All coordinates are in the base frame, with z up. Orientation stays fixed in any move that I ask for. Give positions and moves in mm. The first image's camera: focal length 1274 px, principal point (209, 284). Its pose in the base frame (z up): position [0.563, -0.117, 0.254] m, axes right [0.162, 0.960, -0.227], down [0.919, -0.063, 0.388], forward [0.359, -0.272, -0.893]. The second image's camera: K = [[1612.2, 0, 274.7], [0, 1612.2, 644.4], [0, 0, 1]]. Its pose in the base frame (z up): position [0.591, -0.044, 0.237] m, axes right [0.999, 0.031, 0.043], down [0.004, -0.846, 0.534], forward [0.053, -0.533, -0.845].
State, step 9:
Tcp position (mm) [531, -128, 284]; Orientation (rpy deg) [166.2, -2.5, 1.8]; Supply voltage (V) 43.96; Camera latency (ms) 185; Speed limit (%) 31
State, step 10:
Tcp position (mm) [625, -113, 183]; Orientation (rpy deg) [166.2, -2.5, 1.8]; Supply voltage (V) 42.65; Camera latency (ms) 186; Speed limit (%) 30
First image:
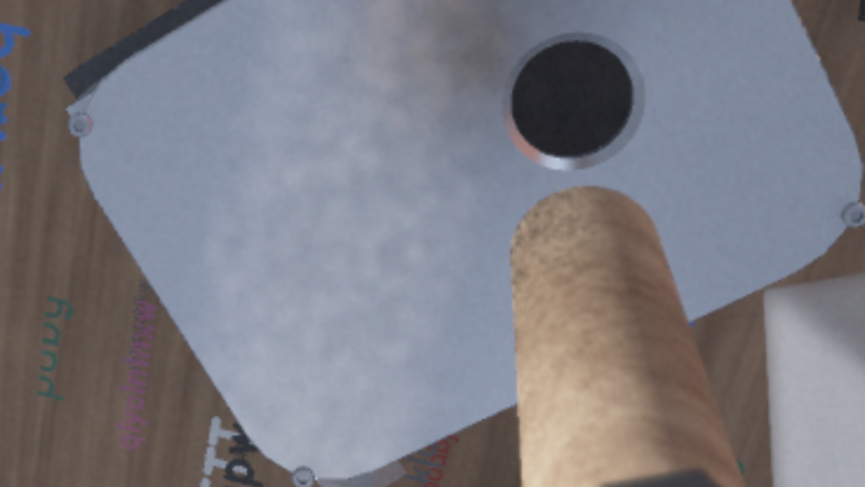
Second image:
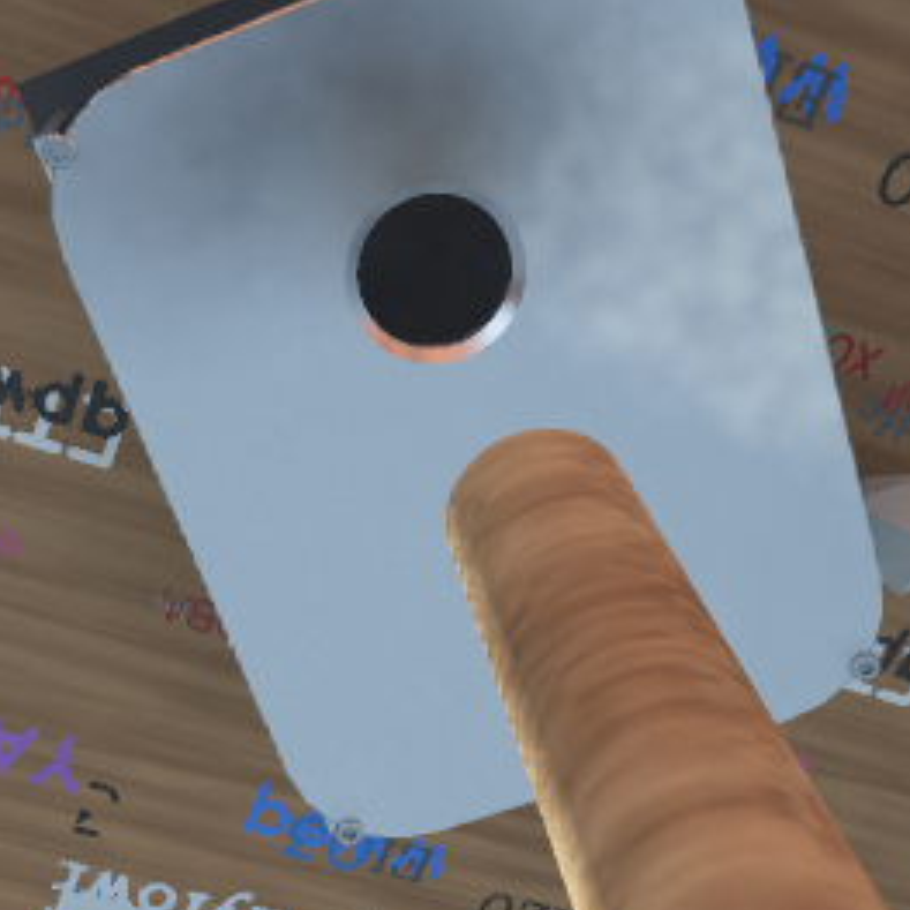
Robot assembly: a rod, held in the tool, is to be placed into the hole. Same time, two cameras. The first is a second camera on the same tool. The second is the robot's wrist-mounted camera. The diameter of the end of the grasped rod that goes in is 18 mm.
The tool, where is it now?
[625, -113, 183]
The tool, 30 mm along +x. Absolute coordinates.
[655, -113, 183]
